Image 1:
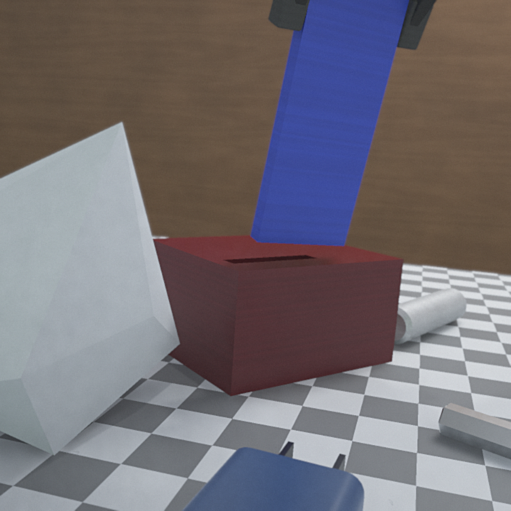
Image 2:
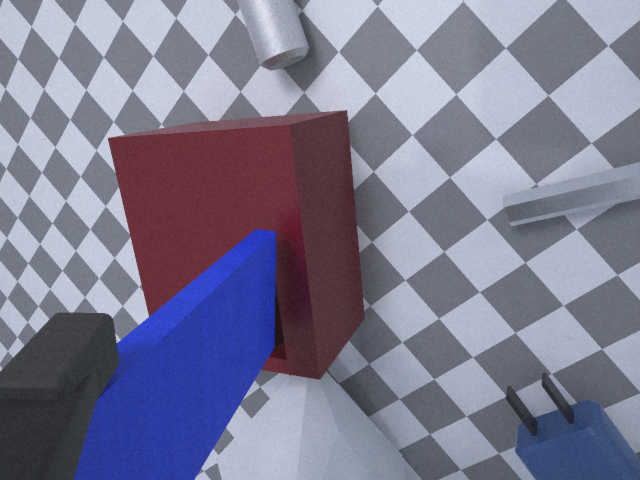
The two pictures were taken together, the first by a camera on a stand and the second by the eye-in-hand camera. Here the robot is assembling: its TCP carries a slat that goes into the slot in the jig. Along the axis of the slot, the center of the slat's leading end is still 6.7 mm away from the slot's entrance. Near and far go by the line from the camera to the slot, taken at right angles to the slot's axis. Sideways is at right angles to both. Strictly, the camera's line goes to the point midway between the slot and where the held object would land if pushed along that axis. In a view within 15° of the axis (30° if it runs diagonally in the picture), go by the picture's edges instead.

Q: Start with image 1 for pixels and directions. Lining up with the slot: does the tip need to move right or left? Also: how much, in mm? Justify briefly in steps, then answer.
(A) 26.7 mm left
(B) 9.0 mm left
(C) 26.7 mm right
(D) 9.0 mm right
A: Tip at (298, 241), slot at (271, 259)
Gap along the axis ≈ 6.7 mm
Pushed straight in, it lands at (296, 259)
Its miss has a component of 25.1 px right
Scale that way ≈ 2.79 px/mm
Offset = 25.1 / 2.79 = 9.0 mm
Answer: B
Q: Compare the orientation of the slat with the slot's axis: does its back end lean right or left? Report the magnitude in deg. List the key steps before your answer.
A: Tip at (298, 241)
50 mm back along its center line: (331, 101)
If it were straight, that would be at (310, 98)
The difference has a component of 21.1 px right
At about 2.97 px/mm, that's 21.1 / 2.97 = 7.1 mm
Its back end leans asin(7.1 / 50) = 8° that way, so its tip points left
Answer: 8° right
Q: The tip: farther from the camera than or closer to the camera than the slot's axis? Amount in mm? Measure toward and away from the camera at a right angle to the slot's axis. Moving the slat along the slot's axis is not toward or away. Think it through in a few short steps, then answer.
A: Image 1: tip at (298, 241), slot at (271, 259)
Image 2: tip at (265, 290), slot at (269, 305)
Let g be the gap along the axis, d the offset away from image 1's camera, and s the offset to the right in image 1
s ≈ 9.0 mm
In image 1 it looks 6.9 mm out along the axis: 0.98 g + 0.18 d = 6.9
In image 2 it looks -3.9 mm across the axis (down is positive): -0.98 d - 0.21 s = -3.9
Solving: g = 6.7 mm, d = 2.1 mm
Answer: 2.1 mm farther
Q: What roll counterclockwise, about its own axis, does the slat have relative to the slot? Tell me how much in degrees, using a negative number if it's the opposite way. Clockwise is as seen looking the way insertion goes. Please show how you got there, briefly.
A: Across its tip, its midline runs from (253, 239) to (339, 243)
Matched to the slot, that would run from (257, 242) to (335, 240)
So it's rolled about 8° clockwise
Answer: -8
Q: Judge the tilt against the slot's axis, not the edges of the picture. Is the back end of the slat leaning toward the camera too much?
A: Yes
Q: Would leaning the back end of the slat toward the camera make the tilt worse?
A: Yes
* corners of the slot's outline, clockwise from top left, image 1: (222, 259), (305, 254), (317, 258), (233, 263)
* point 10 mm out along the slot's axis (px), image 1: (273, 231)
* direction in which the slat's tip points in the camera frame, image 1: [-0.20, 0.92, 0.32]
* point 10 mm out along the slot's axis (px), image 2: (252, 320)
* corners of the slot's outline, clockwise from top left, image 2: (250, 247), (270, 248), (286, 359), (267, 356)
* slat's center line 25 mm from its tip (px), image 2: (232, 331)
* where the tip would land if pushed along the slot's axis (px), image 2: (277, 281)
